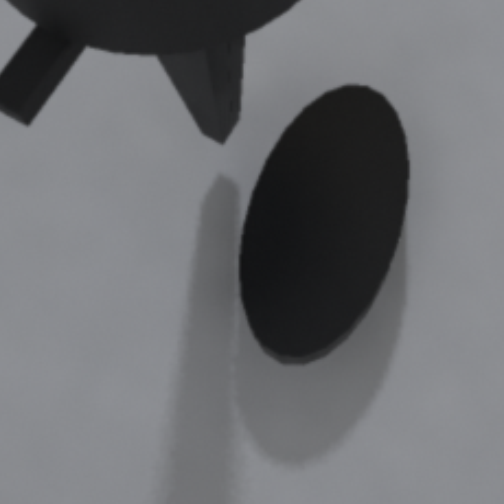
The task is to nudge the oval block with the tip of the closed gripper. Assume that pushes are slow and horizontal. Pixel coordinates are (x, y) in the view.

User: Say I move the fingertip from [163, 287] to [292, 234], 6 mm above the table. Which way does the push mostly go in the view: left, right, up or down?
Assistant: right

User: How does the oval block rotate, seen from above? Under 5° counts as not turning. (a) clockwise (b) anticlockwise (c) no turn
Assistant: c
